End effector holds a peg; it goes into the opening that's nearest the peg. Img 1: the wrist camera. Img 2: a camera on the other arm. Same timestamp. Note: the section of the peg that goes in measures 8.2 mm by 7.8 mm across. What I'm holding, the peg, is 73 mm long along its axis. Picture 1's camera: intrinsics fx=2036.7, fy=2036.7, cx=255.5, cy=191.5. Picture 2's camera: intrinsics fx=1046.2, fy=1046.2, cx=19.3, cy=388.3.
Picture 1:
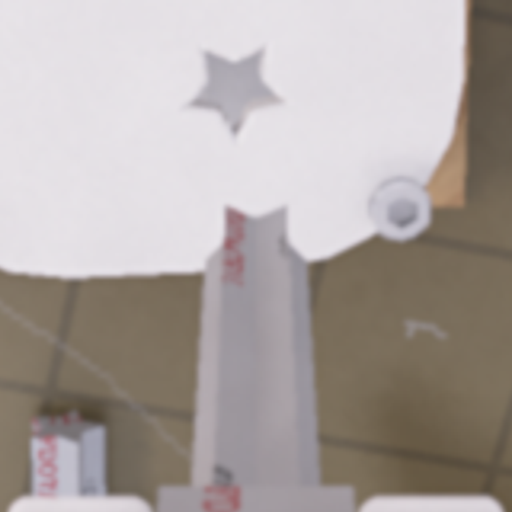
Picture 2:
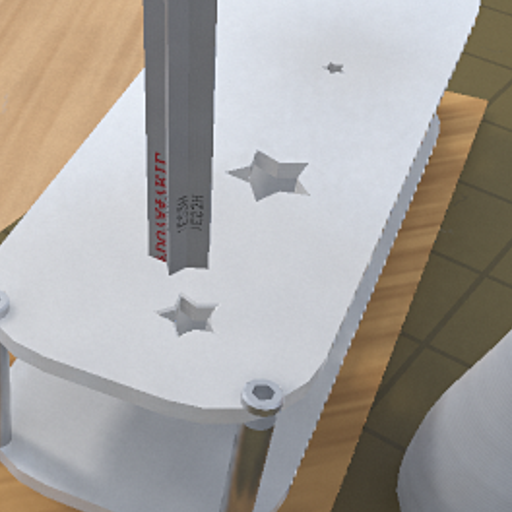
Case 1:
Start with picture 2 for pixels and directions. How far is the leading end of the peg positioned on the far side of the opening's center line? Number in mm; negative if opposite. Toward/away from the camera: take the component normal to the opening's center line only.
-7.5
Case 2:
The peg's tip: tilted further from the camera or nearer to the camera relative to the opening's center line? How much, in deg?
nearer, 1.5°
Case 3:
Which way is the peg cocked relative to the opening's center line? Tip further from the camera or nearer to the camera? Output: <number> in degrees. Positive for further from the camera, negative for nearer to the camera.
-1.5
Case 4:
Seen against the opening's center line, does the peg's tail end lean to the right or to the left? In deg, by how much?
left, 5.4°
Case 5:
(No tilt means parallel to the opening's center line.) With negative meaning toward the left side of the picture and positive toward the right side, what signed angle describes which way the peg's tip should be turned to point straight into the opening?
-5.4°
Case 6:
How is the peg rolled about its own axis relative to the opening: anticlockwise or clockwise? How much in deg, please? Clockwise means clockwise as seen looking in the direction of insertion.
clockwise, 0.5°
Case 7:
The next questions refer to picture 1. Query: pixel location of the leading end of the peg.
(255, 244)
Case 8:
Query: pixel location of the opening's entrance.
(236, 90)
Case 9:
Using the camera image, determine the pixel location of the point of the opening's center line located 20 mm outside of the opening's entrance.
(258, 165)
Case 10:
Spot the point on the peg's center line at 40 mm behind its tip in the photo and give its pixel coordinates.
(255, 478)
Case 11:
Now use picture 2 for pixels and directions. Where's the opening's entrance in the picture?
(190, 315)
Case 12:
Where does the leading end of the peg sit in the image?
(182, 256)
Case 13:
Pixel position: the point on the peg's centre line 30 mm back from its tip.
(183, 40)
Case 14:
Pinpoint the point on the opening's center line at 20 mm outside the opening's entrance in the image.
(205, 205)
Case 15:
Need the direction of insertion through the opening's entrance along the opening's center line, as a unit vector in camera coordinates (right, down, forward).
[0.02, 0.68, 0.74]
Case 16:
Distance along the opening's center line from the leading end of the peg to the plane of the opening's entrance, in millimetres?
17.2 mm
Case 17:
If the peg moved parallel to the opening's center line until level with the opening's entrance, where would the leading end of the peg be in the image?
(170, 349)
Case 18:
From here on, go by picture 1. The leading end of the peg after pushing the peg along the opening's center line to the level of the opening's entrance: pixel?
(237, 173)
